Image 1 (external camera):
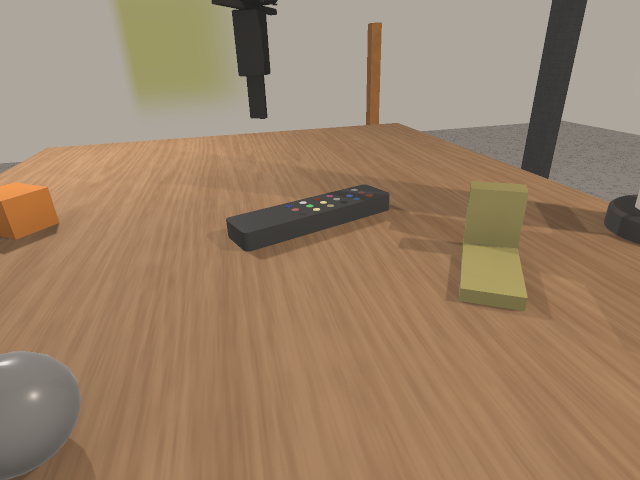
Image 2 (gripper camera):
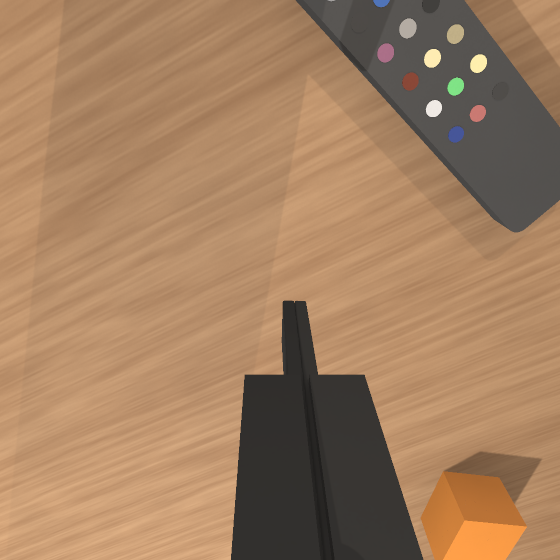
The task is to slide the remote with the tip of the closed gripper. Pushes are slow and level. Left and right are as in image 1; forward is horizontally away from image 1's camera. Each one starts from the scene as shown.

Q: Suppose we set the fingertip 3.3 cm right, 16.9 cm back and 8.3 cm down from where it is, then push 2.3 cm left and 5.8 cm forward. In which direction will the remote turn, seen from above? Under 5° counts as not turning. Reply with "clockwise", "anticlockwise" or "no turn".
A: clockwise

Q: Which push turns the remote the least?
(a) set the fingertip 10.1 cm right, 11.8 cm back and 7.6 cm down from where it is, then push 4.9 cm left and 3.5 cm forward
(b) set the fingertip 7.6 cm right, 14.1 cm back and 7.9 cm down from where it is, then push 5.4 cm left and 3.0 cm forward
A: (a)

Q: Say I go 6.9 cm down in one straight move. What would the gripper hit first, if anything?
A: Nothing

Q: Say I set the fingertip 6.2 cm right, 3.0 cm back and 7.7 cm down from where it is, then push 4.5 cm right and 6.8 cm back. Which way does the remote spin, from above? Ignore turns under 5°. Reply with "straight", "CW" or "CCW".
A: CW

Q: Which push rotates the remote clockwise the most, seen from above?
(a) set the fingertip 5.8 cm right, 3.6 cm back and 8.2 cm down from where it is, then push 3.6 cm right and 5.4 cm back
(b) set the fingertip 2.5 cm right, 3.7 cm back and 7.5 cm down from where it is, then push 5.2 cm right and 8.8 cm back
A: (a)

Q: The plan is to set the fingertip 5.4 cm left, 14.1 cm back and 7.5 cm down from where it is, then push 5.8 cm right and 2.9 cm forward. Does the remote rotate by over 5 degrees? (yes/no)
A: no
